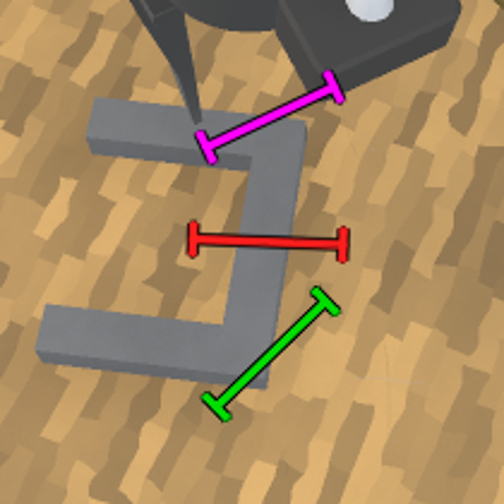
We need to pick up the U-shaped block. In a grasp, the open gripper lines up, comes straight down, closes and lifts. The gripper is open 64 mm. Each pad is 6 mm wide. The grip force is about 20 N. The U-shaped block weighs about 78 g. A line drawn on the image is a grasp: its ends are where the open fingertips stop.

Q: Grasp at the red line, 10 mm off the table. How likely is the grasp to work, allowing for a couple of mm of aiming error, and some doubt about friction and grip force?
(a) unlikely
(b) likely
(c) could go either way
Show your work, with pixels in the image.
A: Open fingertips: (193, 239) and (342, 244)
Way in: clear.
The fingers overlap it by 5 mm from their tips.
Width at the pads: 20 mm
Once gripped, the pads press on it about 5° from head-on.
Weight: about 78 g
Center of mass: (203, 241), 26 mm horizontally from the middle of where it's gripped
The pads can hold that.
Answer: b
